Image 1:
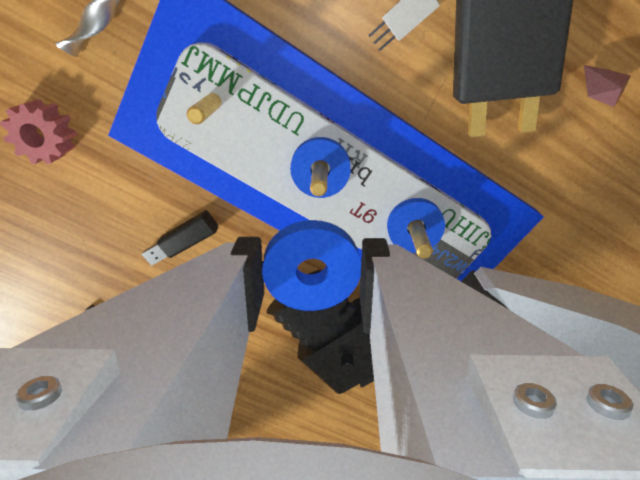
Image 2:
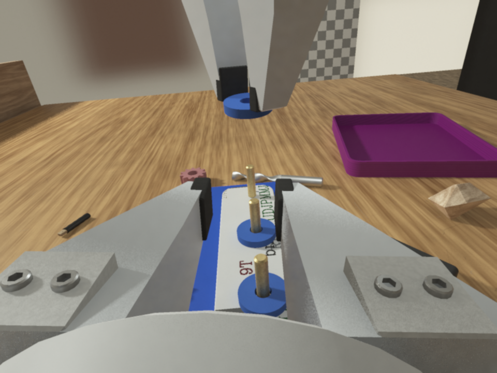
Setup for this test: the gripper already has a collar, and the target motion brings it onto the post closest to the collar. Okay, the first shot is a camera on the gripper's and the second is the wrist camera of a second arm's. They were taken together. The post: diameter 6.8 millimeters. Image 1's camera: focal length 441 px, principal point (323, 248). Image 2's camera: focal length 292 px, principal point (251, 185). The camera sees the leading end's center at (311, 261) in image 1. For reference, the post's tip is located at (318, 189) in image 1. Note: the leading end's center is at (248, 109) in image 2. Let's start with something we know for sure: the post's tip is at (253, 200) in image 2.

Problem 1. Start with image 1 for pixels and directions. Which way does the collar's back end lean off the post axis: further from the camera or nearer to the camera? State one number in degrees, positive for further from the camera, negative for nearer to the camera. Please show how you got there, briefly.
Leading end at (311, 261)
10 mm back along its center line: (313, 282)
If it were straight, that would be at (309, 281)
The difference has a component of 1.4 px further from the camera
At about 3.24 px/mm, that's 1.4 / 3.24 = 0.4 mm
Its back end leans asin(0.4 / 10) = 2° that way, so its leading end points nearer to the camera
Answer: 2
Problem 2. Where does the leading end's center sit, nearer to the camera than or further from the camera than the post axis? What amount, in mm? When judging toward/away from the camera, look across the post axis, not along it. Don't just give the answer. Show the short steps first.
Image 1: leading end at (311, 261), post at (318, 189)
Image 2: leading end at (248, 109), post at (253, 200)
Let g be the gap along the axis, d the offset away from image 1's camera, and s the offset to the right in image 1
s ≈ -0.1 mm
In image 1 it looks 20.1 mm out along the axis: 0.36 g + 0.93 d = 20.1
In image 2 it looks 49.3 mm out along the axis: 0.85 g - 0.24 d - 0.46 s = 49.3
Solving: g = 57.7 mm, d = -0.7 mm
Answer: nearer, 0.7 mm
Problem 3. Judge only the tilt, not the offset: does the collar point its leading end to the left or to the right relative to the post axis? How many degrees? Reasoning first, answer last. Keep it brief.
Leading end at (311, 261)
10 mm back along its center line: (313, 282)
If it were straight, that would be at (309, 281)
The difference has a component of 4.1 px to the right
At about 3.87 px/mm, that's 4.1 / 3.87 = 1.1 mm
Its back end leans asin(1.1 / 10) = 6° that way, so its leading end points to the left
Answer: left, 6 degrees
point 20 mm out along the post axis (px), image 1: (316, 209)
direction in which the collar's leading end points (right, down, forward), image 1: [-0.08, -0.53, 0.84]
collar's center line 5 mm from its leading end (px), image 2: (247, 100)
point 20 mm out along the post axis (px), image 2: (251, 171)
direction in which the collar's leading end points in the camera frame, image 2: [0.05, 0.82, 0.57]
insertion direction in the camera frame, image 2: [0.07, 0.88, 0.48]
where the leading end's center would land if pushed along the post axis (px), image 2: (255, 199)
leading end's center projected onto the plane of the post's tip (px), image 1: (318, 186)
